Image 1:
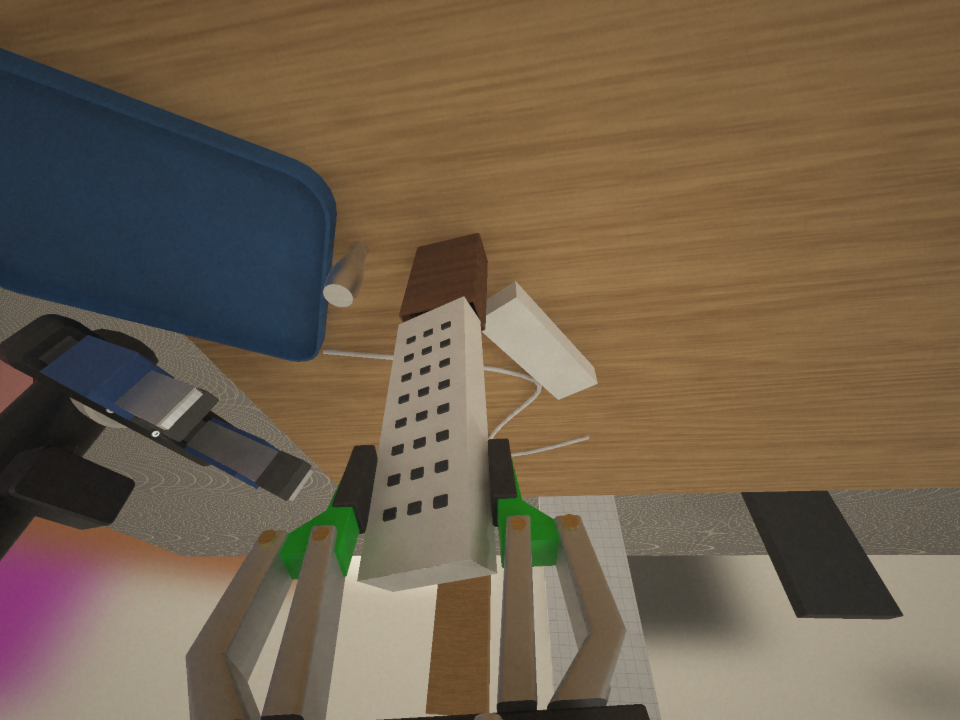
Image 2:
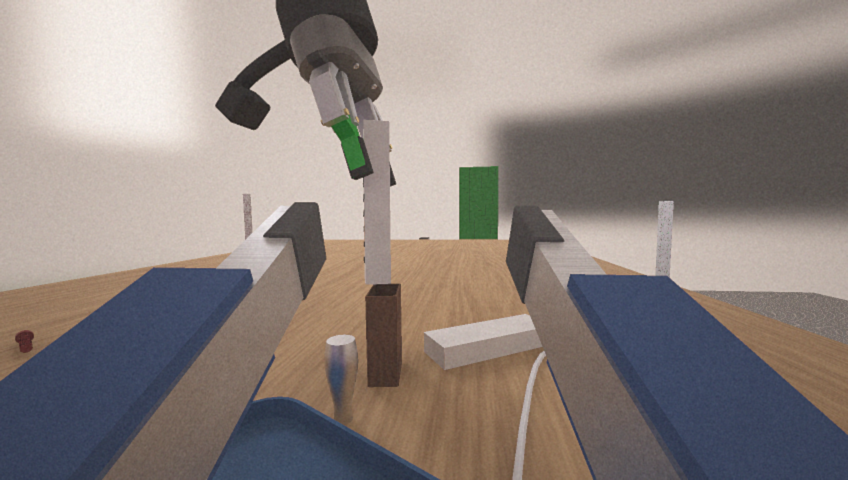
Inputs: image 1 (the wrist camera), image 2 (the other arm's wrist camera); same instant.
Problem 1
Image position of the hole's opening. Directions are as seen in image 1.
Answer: (442, 322)

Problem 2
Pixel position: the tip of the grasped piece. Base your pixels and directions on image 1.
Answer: (439, 322)

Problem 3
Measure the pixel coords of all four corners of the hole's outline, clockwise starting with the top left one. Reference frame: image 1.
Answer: (401, 315), (473, 301), (483, 329), (415, 341)

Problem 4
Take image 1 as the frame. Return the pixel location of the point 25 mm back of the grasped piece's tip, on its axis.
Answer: (438, 356)

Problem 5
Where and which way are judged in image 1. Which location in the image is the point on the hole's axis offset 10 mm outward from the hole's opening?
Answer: (440, 335)

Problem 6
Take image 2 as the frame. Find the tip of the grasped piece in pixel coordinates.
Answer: (376, 280)

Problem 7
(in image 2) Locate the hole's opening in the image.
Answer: (384, 289)

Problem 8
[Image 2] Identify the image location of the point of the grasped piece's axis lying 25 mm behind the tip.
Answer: (376, 249)

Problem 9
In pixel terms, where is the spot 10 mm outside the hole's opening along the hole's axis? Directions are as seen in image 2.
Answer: (384, 276)

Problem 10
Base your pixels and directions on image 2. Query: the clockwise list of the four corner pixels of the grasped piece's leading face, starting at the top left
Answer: (364, 278), (386, 277), (391, 283), (365, 284)

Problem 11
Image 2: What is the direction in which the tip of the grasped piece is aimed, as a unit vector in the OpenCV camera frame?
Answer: [0.01, 1.00, 0.00]

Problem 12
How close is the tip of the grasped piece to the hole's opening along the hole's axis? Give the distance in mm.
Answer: 7 mm

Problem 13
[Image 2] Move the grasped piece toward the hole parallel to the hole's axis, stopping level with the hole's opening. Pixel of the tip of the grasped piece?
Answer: (377, 289)

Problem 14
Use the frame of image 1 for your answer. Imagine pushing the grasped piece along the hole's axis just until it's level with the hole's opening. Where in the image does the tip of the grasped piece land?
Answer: (440, 314)

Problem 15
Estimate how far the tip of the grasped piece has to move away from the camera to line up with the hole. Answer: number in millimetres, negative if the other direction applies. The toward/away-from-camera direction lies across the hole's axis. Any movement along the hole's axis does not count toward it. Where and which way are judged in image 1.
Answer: 6

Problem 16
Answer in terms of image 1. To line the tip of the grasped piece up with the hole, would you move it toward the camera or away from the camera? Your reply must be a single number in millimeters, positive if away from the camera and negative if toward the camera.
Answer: 6

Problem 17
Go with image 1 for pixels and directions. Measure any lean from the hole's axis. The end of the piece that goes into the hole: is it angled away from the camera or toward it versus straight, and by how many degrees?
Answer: Away from the camera, 2°

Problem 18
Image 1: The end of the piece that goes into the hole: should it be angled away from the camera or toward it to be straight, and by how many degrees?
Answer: Toward the camera, 2°

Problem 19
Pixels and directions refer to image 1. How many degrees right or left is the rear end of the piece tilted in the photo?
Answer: 4° right.

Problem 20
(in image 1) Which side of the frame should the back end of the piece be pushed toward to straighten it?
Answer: Left

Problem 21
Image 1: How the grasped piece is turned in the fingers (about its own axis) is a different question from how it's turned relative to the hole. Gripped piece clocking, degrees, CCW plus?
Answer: +25°

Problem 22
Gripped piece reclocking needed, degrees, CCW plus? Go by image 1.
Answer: -25°

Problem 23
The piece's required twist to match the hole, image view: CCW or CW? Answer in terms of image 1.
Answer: CW
